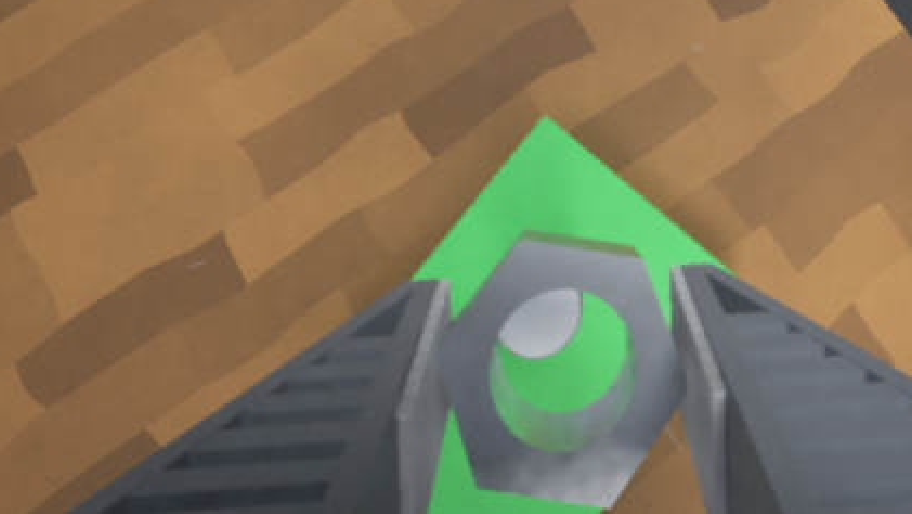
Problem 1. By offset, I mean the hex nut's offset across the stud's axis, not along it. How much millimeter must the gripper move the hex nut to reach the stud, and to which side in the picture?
4.2 mm to the left
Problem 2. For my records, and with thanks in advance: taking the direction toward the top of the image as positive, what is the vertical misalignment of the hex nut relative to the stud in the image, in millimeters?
+1.3 mm
